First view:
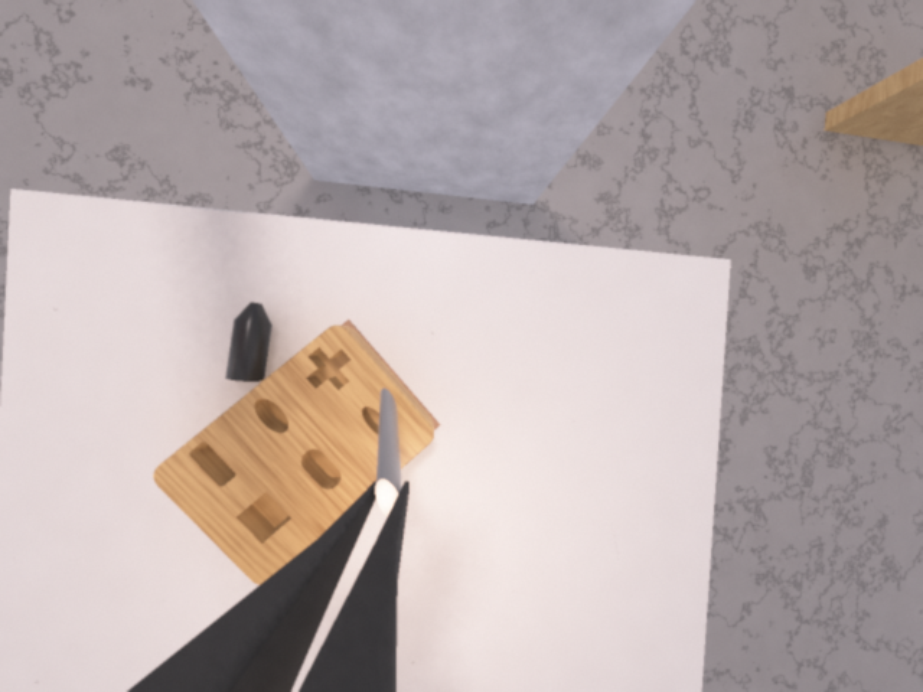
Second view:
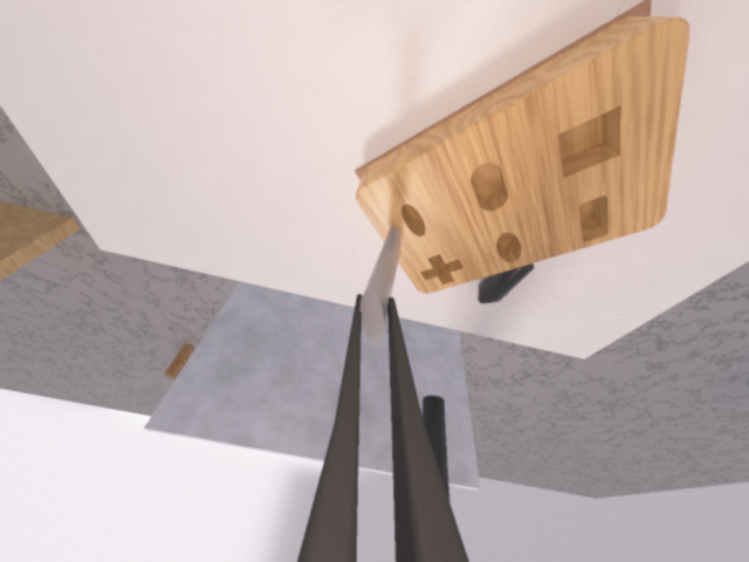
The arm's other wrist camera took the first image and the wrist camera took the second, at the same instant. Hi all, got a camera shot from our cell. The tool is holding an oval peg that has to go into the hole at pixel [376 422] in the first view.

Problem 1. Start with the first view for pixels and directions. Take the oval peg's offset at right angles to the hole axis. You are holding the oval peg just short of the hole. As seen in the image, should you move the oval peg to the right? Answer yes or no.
No
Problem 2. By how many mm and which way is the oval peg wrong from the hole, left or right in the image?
11 mm right
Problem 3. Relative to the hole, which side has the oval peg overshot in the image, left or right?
Right
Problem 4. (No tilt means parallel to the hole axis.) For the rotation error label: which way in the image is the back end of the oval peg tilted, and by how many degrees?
Right, 6°
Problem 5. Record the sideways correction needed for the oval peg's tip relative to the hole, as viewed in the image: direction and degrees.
Right, 6°
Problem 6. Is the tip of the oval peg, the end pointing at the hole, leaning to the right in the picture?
No
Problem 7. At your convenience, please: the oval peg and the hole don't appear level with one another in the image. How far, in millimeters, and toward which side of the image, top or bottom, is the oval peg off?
Toward the top, 16 mm
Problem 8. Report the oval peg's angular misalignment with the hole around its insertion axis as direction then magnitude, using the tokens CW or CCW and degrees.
CW 23
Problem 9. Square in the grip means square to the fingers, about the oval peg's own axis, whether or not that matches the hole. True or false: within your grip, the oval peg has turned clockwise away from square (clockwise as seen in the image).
False
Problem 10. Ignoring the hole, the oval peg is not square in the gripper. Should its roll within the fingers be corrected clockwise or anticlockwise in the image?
Clockwise
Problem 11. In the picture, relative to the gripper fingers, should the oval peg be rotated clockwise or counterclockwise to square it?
It should be rotated clockwise.
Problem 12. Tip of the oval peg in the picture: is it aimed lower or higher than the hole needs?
higher
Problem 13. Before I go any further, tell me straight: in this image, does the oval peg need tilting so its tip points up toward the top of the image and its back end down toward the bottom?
No
